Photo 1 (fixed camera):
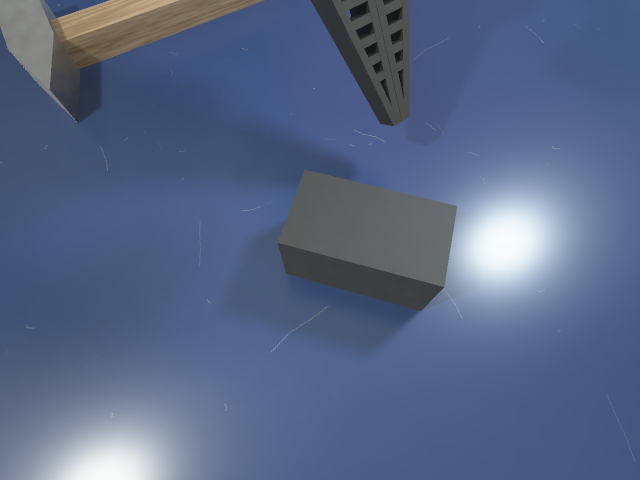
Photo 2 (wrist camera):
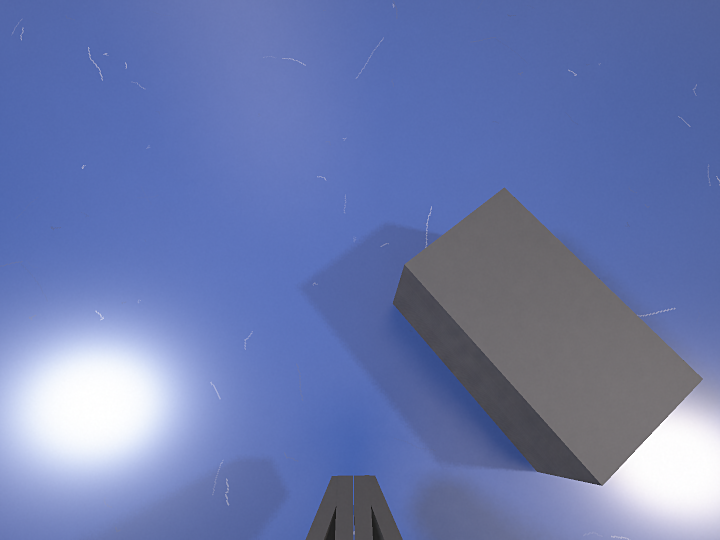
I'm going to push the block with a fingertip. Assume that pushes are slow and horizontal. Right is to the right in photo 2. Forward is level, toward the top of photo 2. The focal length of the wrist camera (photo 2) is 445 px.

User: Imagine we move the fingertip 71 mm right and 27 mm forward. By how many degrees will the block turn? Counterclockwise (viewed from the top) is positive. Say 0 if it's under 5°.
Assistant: 42

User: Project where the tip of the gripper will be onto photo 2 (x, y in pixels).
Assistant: (633, 377)

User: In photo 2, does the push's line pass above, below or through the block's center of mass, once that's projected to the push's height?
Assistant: Below it

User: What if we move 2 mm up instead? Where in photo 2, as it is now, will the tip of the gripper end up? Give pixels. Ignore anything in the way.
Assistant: (353, 496)
